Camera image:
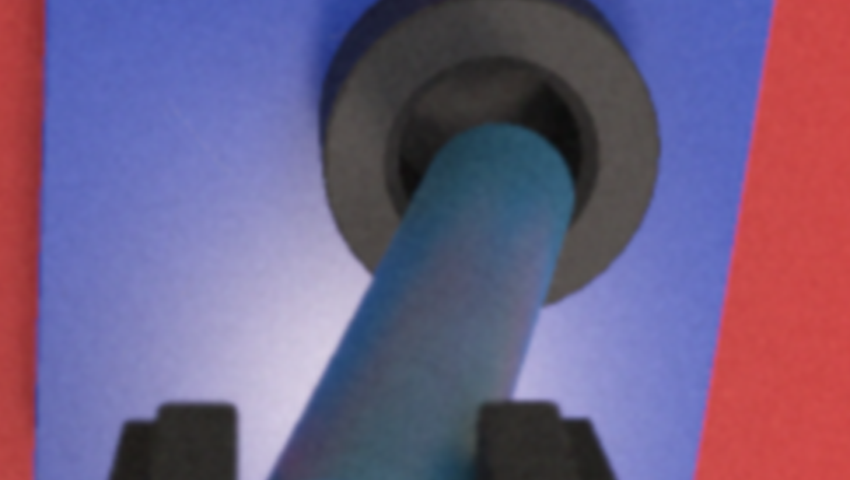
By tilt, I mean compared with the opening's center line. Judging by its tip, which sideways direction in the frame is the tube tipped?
Right

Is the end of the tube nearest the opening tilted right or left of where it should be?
right

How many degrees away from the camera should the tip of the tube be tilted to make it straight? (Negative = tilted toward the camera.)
-5°

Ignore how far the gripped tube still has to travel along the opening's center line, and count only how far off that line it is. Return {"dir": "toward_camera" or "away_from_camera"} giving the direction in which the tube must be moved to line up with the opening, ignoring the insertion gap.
{"dir": "toward_camera"}
